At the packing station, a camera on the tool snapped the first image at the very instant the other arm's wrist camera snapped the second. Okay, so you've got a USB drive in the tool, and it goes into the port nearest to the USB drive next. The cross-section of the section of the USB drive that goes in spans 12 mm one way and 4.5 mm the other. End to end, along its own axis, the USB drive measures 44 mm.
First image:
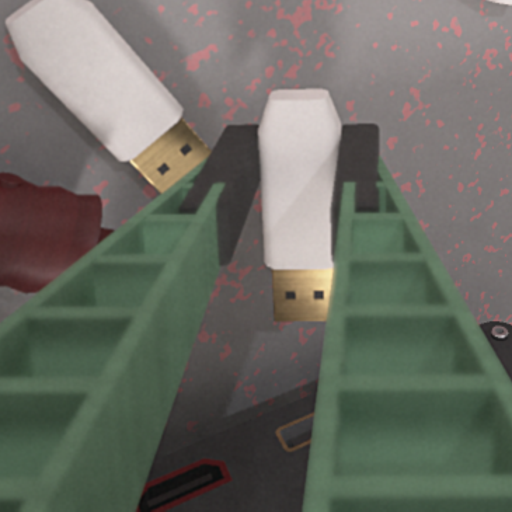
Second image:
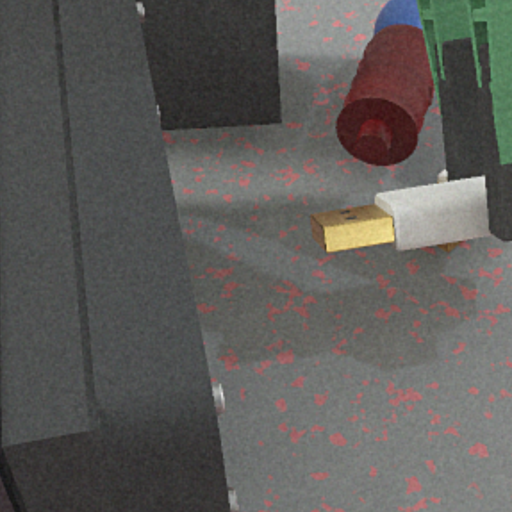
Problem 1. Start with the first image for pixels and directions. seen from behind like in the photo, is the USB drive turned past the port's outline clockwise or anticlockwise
clockwise
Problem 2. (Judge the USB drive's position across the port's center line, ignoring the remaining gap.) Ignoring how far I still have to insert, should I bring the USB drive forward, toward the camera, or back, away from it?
I should bring it forward.
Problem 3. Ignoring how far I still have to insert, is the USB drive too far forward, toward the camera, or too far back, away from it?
It's too far back.
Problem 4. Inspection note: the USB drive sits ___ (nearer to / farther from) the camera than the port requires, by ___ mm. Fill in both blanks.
Farther from, 1.7 mm
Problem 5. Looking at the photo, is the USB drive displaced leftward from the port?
Yes
